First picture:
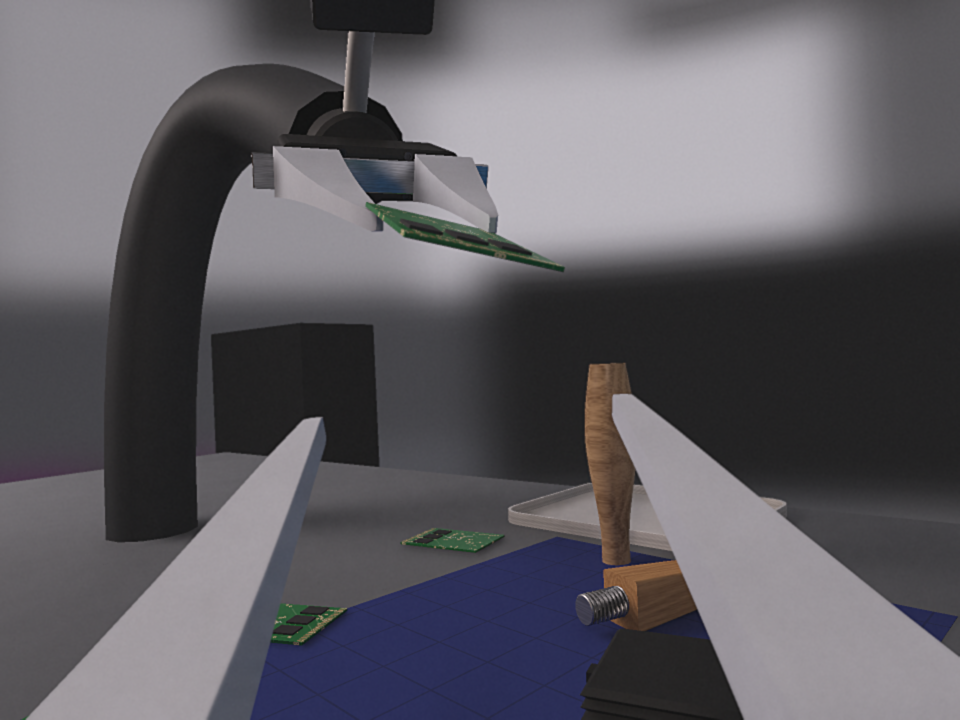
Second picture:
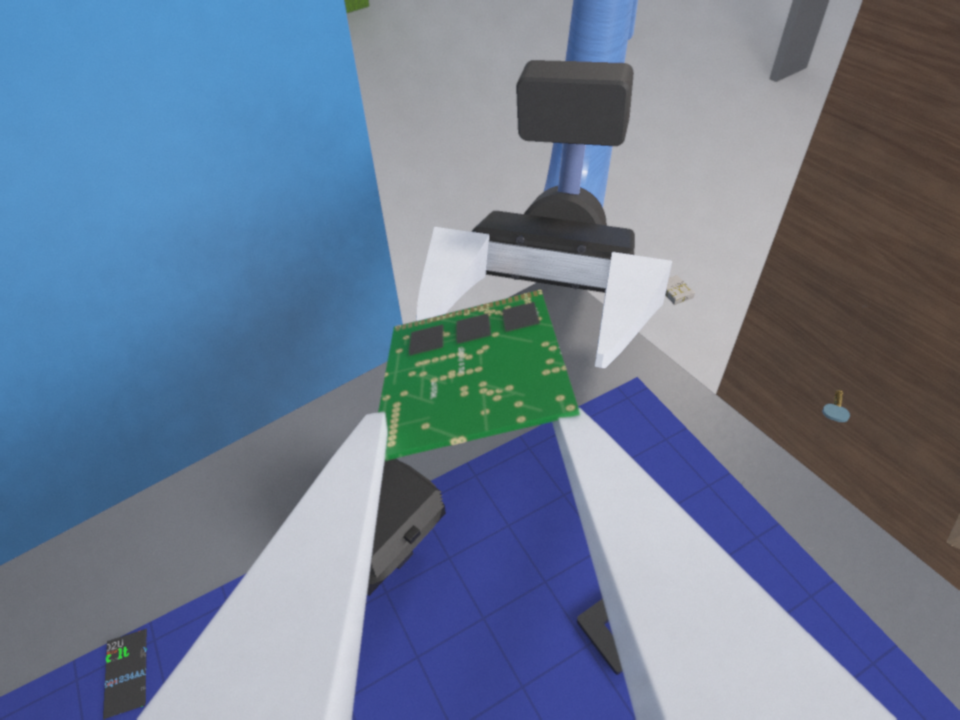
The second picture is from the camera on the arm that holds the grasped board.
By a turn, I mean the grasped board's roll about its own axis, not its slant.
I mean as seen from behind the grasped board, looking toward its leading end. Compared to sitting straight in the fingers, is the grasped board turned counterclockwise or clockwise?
counterclockwise

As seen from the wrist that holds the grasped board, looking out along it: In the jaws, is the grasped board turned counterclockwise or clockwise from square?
counterclockwise
